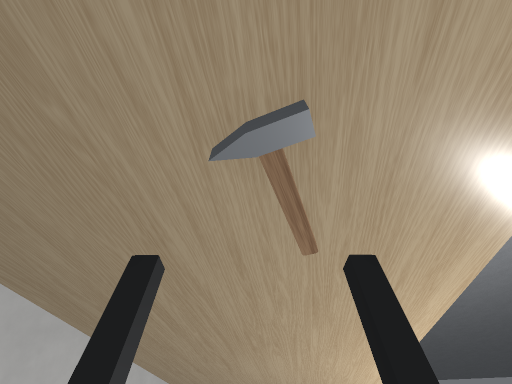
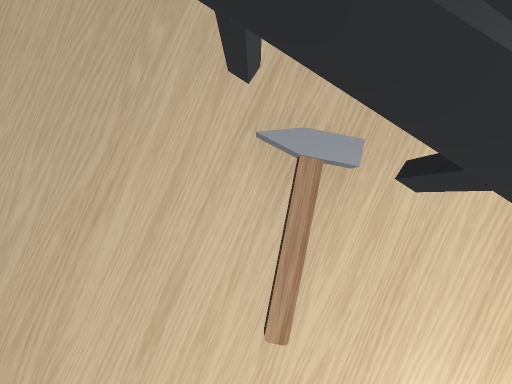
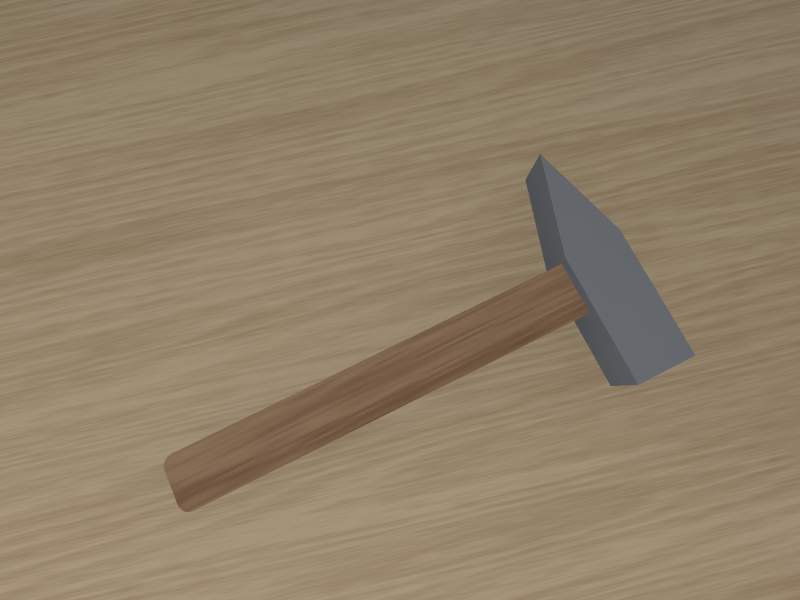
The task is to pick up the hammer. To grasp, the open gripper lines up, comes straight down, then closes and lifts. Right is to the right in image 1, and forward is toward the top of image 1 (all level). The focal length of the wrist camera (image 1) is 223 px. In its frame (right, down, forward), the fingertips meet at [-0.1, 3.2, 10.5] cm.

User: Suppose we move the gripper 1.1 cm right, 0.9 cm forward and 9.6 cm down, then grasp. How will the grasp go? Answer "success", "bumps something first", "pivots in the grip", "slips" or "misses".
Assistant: misses
